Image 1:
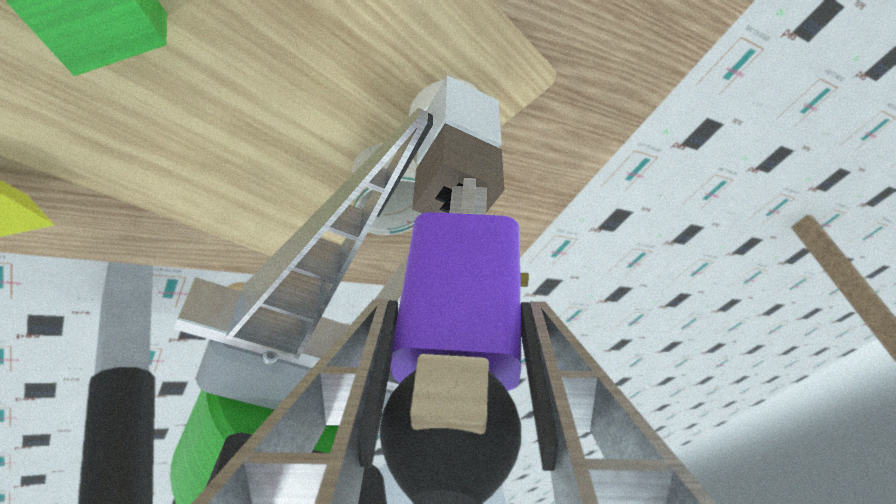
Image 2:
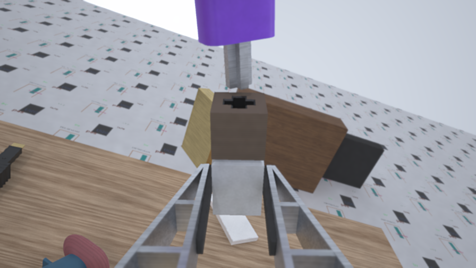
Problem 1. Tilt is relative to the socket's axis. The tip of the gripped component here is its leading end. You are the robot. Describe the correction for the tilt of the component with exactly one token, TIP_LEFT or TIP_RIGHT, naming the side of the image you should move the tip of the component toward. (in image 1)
TIP_LEFT
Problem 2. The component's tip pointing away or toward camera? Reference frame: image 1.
away
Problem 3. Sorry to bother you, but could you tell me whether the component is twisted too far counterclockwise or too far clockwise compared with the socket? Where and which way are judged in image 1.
Counterclockwise
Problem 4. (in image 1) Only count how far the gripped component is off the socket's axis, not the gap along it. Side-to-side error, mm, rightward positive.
2.6 mm
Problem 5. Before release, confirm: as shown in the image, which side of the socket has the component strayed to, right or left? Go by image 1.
Right
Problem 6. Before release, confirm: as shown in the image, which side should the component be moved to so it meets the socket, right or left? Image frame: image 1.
Left
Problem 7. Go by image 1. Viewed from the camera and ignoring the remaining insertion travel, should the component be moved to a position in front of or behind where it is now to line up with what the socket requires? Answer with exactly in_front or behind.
behind
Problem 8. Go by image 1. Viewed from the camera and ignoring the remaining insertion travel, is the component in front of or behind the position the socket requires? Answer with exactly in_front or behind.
in_front
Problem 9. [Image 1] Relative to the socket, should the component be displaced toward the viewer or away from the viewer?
Away from the viewer
